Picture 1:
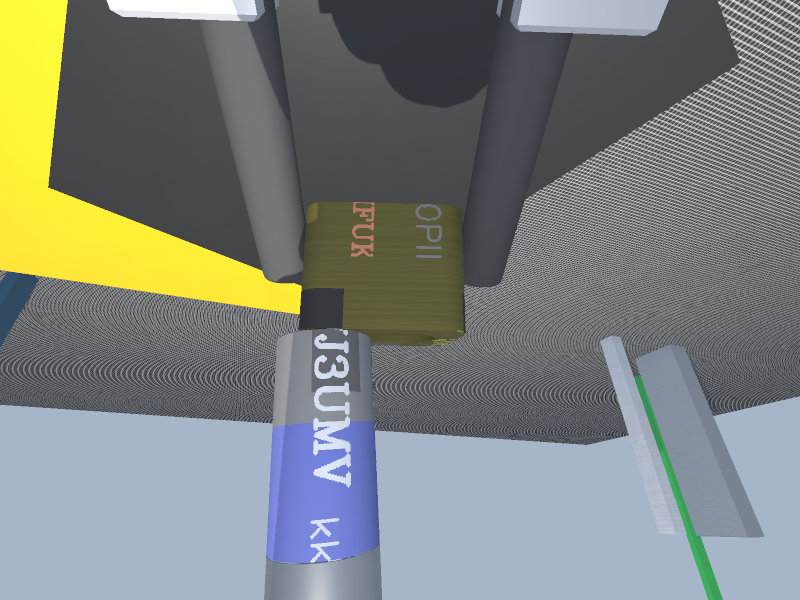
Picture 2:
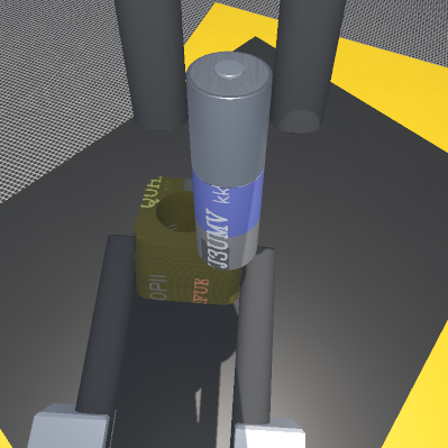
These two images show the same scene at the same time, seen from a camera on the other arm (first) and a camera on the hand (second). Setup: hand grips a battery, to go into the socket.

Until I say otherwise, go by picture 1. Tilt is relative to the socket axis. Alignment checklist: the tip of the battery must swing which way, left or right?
right
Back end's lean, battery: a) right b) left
a
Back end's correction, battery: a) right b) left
b
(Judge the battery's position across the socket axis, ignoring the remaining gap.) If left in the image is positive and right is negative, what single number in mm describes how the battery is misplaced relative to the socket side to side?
+17.2 mm
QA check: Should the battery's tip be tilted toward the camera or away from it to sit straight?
The tip should be tilted 8.4° toward the camera.
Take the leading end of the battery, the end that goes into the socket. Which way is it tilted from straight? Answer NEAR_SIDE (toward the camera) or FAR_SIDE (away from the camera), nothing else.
FAR_SIDE
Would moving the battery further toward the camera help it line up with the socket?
No
